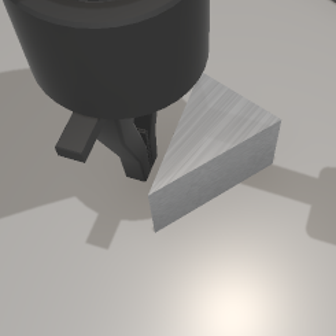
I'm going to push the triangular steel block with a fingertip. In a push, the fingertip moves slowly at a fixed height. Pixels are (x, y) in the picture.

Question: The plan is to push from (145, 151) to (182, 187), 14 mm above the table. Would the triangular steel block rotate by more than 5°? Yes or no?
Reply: Yes
